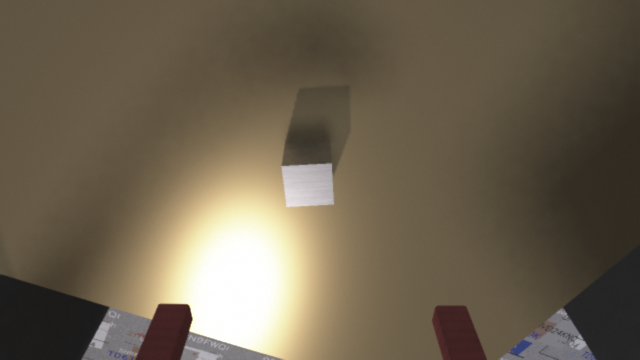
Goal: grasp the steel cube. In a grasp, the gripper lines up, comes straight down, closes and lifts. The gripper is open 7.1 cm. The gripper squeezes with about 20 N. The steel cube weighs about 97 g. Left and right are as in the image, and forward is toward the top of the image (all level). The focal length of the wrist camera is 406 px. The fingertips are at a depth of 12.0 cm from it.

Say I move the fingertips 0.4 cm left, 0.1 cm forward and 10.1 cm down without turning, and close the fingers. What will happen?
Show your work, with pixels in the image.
Open fingertips: (235, 148) and (376, 149)
Their height above the table: 0.3 cm
Way in: clear.
The fingers overlap it by 2.0 cm from their tips.
Width at the pads: 2.3 cm
Once gripped, the pads press on it head-on.
Weight: about 97 g
Center of mass: (308, 173), 1.1 cm horizontally from the middle of where it's gripped
The pads can hold that.
Answer: It's held firmly, and lifts cleanly.

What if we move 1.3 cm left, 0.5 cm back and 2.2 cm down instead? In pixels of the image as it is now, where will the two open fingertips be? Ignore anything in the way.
(174, 269) and (378, 270)

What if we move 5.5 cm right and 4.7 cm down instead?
(364, 214) and (543, 215)

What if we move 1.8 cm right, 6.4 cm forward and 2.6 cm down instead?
(246, 68) and (513, 72)
